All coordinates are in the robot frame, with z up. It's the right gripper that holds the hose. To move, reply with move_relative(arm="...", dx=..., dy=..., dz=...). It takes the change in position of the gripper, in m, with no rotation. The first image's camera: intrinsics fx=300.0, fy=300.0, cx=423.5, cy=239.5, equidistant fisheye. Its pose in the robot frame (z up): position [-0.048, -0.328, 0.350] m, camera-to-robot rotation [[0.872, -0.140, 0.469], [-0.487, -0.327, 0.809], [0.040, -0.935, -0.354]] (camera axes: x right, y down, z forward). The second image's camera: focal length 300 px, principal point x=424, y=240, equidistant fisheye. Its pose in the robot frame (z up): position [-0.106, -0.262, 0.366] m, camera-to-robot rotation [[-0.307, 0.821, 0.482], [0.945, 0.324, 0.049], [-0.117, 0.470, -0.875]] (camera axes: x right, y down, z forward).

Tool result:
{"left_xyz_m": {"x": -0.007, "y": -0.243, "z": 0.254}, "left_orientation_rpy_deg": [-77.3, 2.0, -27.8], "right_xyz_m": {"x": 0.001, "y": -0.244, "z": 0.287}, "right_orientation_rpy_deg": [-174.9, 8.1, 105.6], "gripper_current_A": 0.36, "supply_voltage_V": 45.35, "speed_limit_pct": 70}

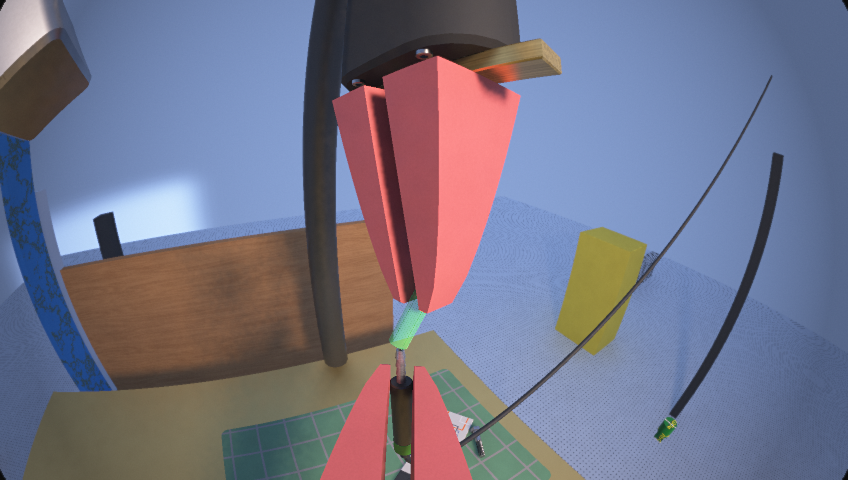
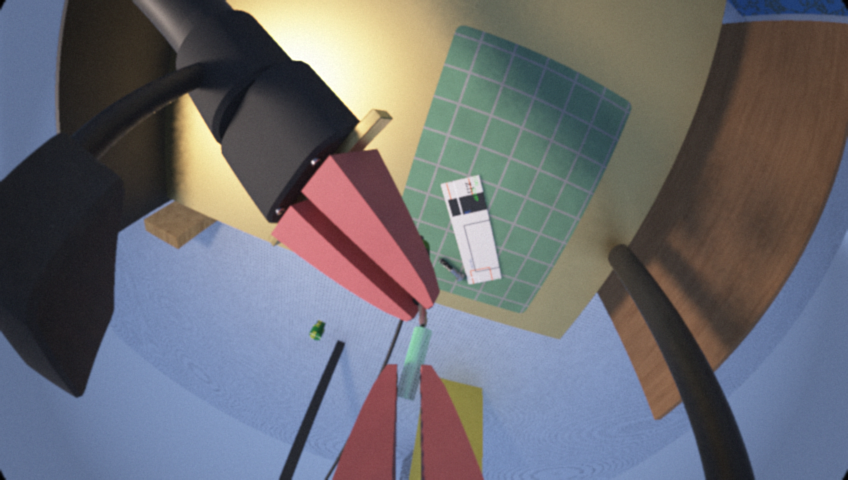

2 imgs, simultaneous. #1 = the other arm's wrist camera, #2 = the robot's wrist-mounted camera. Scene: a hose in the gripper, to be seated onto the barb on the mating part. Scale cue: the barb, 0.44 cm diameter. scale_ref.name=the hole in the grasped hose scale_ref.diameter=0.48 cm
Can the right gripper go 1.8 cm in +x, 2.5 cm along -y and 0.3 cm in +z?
move_relative(arm="right", dx=0.018, dy=-0.025, dz=0.003)
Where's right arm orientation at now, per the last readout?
[-174.9, 8.1, 105.6]
